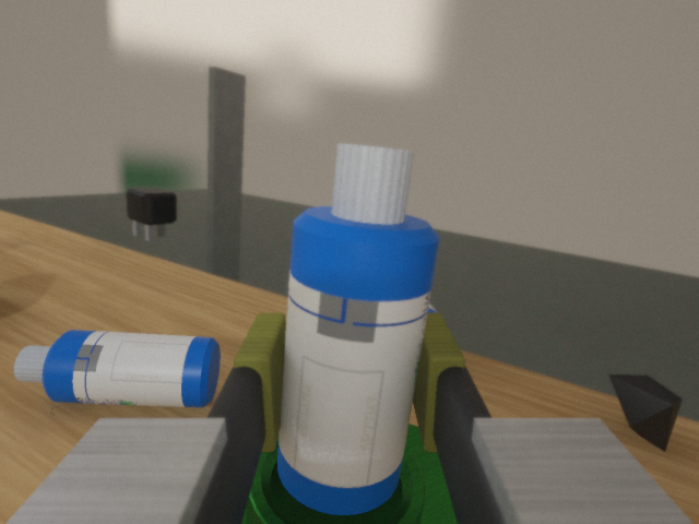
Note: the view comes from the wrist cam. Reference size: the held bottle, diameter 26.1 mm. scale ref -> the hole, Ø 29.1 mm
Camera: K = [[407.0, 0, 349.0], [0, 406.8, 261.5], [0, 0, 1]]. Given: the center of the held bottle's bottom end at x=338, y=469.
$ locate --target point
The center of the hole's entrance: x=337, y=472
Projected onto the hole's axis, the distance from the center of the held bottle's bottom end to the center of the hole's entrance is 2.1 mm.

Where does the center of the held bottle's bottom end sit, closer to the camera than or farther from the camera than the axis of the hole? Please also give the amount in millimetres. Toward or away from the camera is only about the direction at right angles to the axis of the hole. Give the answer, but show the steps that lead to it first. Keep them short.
Bottom at x=338, y=469, hole at x=337, y=472
Gap along the axis ≈ 2.1 mm
Pushed straight in, it lands at x=337, y=477
Its miss has a component of 5.3 px closer to the camera
Scale that way ≈ 3.54 px/mm
Offset = 5.3 / 3.54 = 1.5 mm
Final answer: 1.5 mm closer

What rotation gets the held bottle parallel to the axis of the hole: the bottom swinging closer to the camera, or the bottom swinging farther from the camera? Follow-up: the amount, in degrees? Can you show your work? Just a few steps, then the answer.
If it were straight, the held bottle would be seen about 47° from end-on
It's seen about 47° from end-on
Its upper end leans 47 - 47 = 0°
Final answer: 0°
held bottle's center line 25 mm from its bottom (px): x=350, y=366
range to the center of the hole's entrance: 10.1 cm
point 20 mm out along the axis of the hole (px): x=347, y=393
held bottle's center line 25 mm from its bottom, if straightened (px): x=350, y=366
